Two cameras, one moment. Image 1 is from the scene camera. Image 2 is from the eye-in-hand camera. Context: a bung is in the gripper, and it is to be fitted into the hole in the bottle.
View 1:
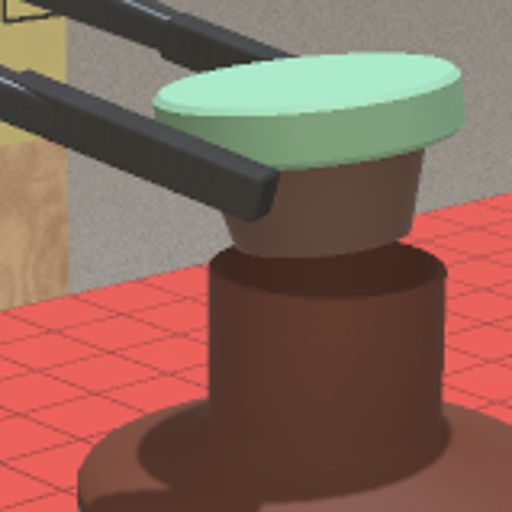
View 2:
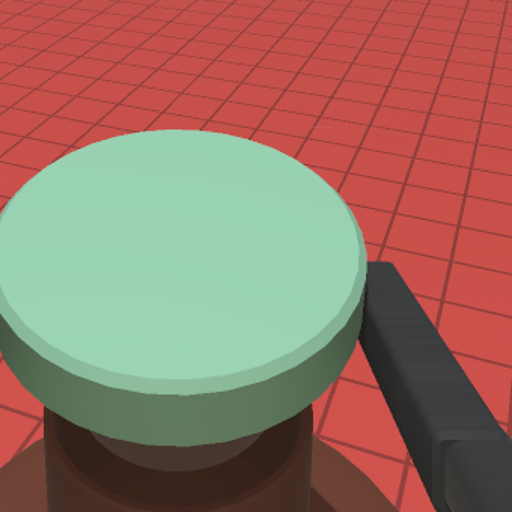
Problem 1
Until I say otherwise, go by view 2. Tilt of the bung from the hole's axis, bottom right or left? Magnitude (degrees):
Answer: 0°
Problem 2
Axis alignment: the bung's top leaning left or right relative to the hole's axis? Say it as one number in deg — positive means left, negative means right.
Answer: 0
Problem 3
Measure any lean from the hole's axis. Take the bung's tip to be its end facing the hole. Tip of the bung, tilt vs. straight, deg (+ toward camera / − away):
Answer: -7°
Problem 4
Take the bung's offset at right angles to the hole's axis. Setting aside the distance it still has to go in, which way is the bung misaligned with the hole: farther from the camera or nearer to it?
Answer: Nearer
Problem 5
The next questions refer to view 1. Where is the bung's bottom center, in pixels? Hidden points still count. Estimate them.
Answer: (323, 236)
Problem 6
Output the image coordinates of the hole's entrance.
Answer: (328, 264)
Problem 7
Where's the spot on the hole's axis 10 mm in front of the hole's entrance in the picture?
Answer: (329, 201)
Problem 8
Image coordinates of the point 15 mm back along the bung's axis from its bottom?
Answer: (313, 140)
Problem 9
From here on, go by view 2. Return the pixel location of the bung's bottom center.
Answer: (176, 378)
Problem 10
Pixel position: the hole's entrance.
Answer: (178, 399)
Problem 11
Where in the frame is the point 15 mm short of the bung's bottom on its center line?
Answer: (176, 290)
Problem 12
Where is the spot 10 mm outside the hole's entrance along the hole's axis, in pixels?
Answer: (177, 337)
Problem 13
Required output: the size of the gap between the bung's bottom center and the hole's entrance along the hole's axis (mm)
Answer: 4.4
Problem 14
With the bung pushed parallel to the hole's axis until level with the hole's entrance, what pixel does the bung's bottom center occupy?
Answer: (176, 405)
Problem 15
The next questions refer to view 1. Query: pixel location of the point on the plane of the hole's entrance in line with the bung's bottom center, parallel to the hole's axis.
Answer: (322, 263)
